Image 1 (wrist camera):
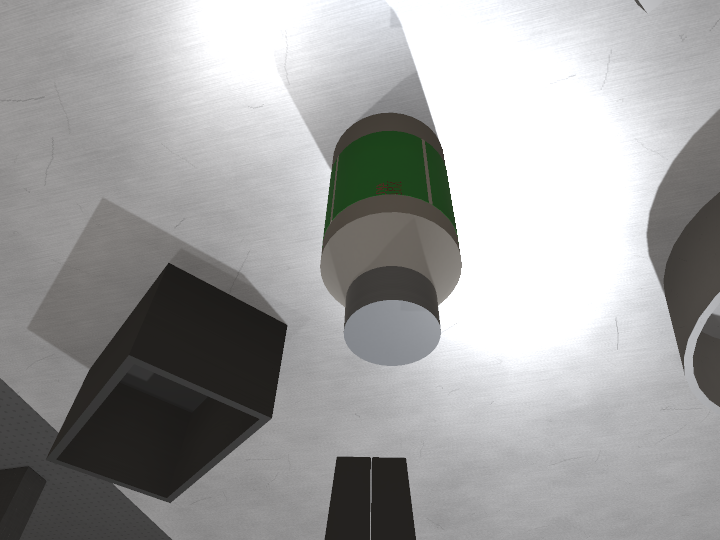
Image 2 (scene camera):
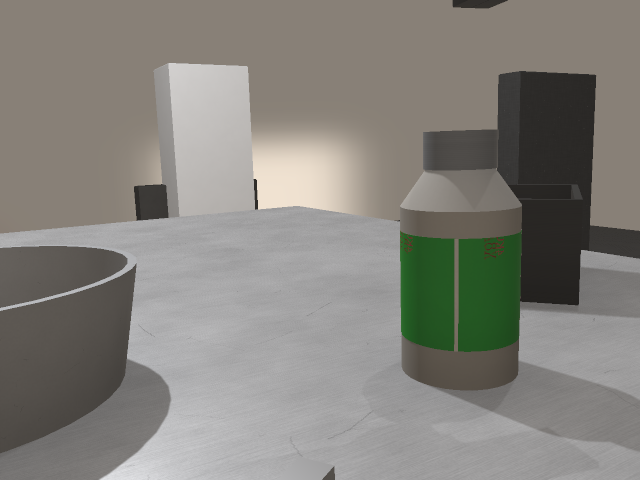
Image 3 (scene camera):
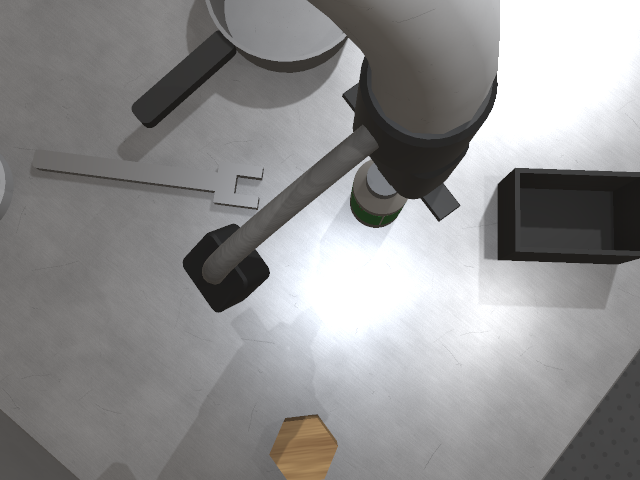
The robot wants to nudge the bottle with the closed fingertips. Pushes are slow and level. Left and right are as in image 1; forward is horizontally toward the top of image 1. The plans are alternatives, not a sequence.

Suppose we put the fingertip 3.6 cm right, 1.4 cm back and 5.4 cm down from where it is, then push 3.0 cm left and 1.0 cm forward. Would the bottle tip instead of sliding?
Yes

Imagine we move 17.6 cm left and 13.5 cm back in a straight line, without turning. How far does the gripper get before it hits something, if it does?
All the way

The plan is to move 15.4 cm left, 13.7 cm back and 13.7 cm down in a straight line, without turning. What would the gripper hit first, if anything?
The tray

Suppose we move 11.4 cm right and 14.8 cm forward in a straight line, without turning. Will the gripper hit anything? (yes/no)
no
